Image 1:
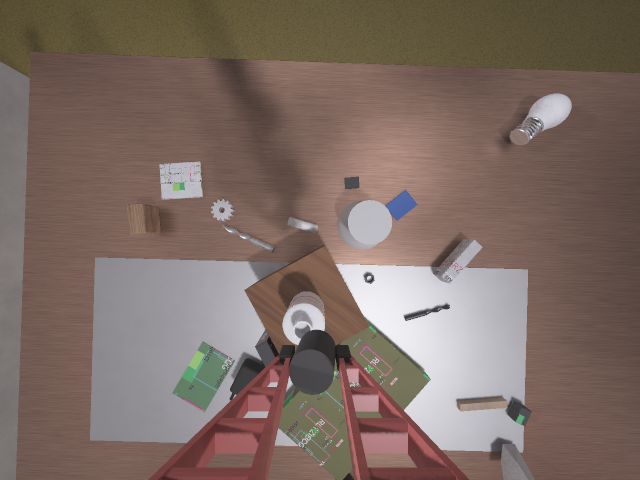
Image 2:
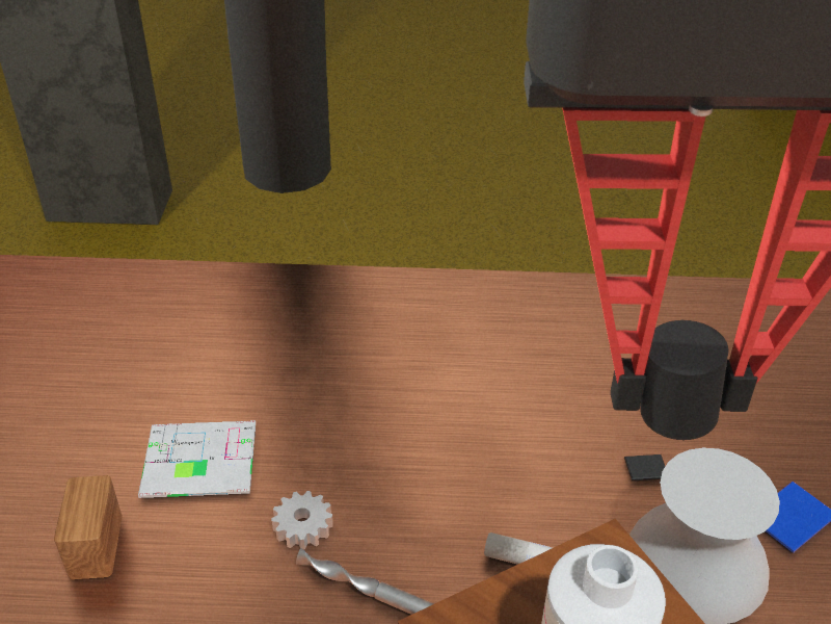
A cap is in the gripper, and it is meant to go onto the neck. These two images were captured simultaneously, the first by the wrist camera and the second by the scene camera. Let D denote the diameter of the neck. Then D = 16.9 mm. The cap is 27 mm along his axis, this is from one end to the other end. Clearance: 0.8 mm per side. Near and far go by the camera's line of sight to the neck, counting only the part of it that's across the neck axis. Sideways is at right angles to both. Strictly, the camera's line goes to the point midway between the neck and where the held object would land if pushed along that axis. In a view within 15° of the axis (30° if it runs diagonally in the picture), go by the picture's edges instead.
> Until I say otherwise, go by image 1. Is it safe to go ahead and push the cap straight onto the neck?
No. Swing the cap's rear end 6.0 degrees right, pivoting on its leading end. Move the cap 12 mm left and 14 mm away from the camera. Then guide it straight on.
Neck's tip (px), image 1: (302, 330)
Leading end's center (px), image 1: (317, 347)
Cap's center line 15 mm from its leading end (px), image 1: (314, 360)
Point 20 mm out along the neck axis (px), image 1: (300, 340)
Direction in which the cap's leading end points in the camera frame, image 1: [0.11, -0.01, 0.99]
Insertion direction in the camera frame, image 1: [0.00, 0.00, 1.00]
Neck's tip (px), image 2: (612, 565)
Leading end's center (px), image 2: (679, 412)
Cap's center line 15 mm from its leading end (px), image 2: (683, 376)
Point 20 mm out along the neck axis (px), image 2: (621, 528)
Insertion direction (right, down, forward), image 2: [-0.01, 0.76, 0.65]
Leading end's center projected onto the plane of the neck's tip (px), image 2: (646, 535)
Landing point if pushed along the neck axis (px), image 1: (318, 316)
